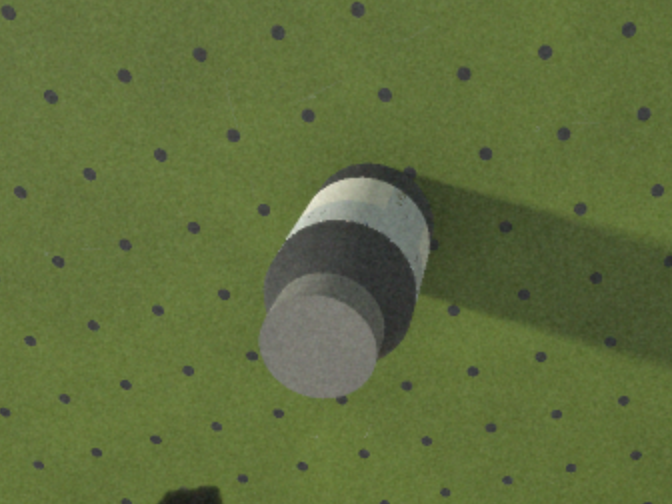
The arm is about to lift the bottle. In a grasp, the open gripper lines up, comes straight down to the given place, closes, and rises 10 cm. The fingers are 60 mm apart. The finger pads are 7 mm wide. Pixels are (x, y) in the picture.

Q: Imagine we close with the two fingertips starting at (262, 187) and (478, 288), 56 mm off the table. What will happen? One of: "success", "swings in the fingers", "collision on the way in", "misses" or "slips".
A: slips
